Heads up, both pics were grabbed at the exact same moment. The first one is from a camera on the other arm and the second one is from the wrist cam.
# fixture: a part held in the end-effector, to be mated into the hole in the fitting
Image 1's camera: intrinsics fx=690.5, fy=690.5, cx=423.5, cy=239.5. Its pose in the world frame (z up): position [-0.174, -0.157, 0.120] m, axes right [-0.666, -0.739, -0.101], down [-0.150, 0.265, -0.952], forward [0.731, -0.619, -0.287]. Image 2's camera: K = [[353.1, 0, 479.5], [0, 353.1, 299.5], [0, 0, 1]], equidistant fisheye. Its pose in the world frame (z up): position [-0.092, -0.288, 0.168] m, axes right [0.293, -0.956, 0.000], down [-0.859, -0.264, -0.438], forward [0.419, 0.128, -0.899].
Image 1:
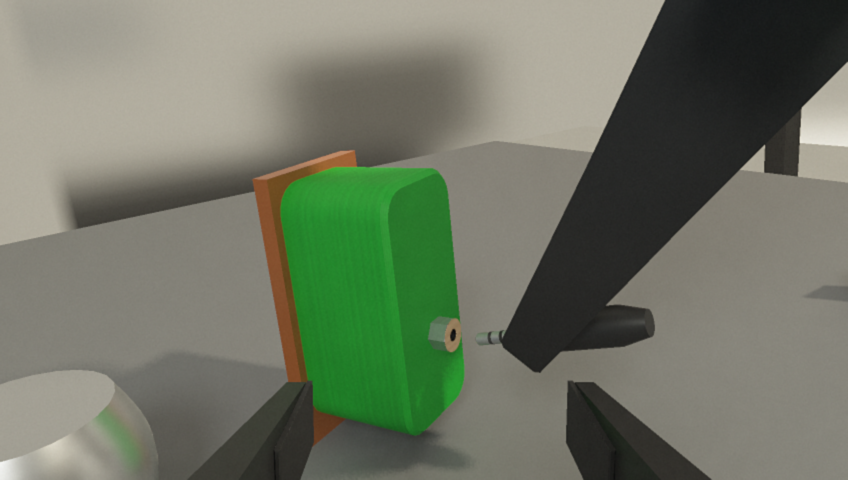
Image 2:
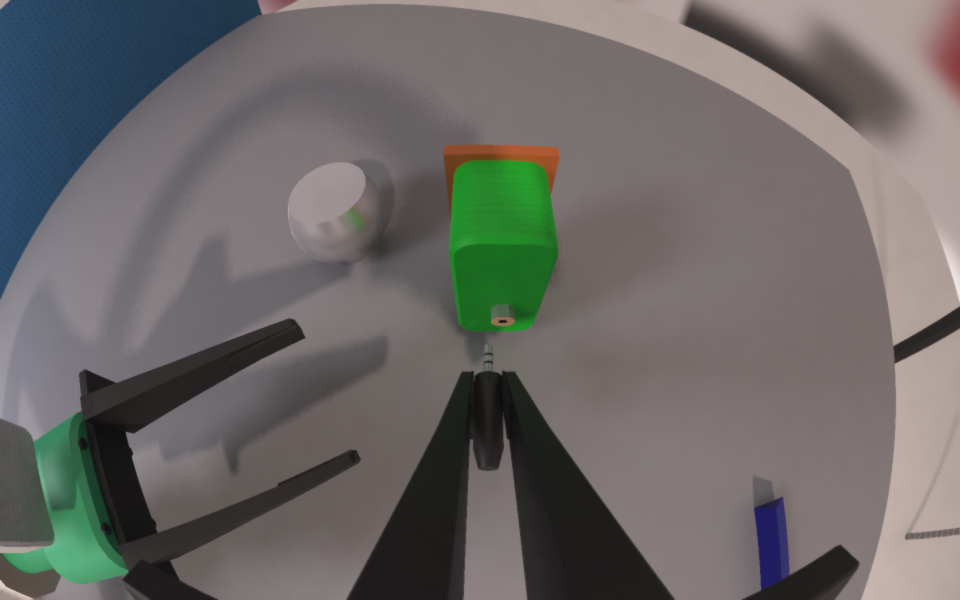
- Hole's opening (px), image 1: (453, 335)
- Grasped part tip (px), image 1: (477, 339)
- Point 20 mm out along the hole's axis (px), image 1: (516, 345)
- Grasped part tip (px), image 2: (488, 345)
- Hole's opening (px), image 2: (502, 321)
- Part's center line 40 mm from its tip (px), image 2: (488, 445)
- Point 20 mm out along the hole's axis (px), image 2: (504, 369)
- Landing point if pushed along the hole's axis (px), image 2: (488, 318)
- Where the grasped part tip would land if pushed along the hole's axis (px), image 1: (441, 333)
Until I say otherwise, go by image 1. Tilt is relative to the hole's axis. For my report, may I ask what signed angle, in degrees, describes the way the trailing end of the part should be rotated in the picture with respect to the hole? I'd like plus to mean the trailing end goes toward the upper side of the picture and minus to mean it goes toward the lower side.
-12°
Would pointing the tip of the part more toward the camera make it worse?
No
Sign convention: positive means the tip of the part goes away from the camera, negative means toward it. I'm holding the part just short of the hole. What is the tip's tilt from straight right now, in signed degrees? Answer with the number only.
7
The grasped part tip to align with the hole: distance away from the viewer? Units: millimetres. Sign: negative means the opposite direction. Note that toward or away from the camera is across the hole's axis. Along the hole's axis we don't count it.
7
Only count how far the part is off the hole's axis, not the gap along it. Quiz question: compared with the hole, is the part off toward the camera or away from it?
Toward it
